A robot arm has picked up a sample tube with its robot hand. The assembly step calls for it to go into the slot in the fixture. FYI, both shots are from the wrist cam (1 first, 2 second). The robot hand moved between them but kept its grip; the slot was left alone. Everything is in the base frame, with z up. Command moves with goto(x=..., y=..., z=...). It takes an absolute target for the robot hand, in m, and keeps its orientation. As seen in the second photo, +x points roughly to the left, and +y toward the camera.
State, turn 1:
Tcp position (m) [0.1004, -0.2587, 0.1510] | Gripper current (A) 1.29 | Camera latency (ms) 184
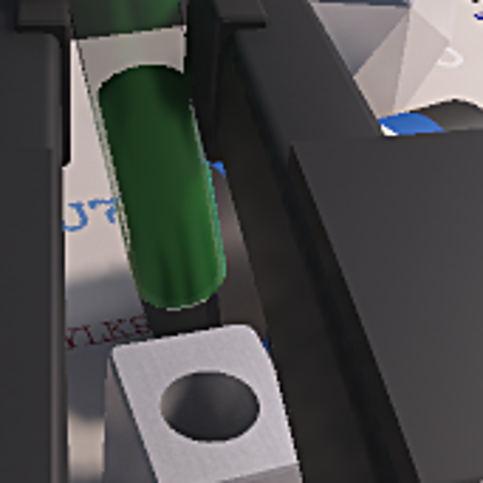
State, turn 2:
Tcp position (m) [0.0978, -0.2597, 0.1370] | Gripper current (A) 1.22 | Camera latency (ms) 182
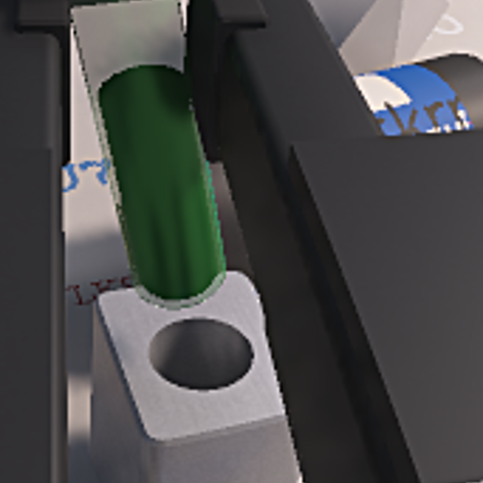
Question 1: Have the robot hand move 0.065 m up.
goto(x=0.0978, y=-0.2597, z=0.2020)
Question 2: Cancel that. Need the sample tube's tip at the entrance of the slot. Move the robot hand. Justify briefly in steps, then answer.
Now at [0.0978, -0.2597, 0.1370]
Move by [-0.0044, 0.0022, -0.0137]
x: 0.0978 - 0.0044 = 0.0934
y: -0.2597 + 0.0022 = -0.2575
z: 0.1370 - 0.0137 = 0.1233
=> goto(x=0.0934, y=-0.2575, z=0.1233)
